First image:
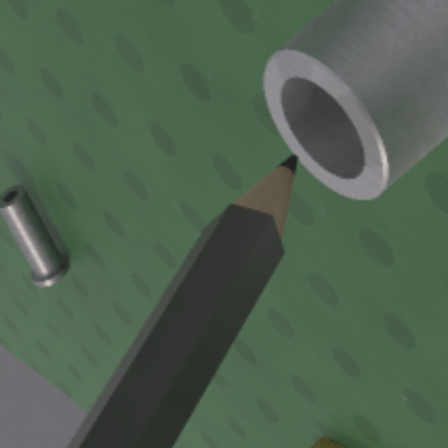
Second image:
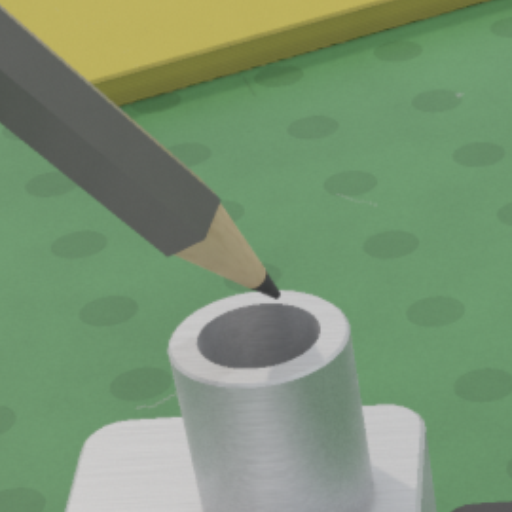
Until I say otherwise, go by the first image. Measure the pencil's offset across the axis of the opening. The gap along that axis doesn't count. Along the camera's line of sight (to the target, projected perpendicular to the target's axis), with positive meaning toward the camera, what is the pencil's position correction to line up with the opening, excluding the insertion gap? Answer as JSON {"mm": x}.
{"mm": 5}

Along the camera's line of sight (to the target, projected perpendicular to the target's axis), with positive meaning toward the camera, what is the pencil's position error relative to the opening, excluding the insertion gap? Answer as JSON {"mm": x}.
{"mm": -5}

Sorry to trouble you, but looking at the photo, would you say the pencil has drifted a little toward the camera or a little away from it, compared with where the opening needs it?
away

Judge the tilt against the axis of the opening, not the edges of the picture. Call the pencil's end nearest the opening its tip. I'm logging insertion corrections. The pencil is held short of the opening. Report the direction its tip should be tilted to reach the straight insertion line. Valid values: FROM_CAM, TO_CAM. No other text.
TO_CAM

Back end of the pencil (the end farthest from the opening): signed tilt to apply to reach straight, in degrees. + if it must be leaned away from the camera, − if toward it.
33°

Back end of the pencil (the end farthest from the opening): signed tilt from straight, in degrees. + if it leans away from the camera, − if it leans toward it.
-33°
